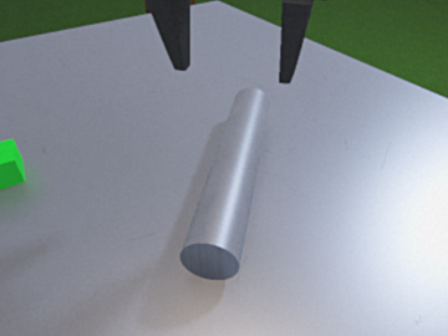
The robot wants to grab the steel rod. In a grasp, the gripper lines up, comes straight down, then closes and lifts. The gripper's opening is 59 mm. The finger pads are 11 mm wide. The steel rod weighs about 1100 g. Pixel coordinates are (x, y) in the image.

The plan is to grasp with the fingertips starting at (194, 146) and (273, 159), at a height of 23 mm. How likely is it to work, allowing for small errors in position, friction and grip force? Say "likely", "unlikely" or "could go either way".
could go either way
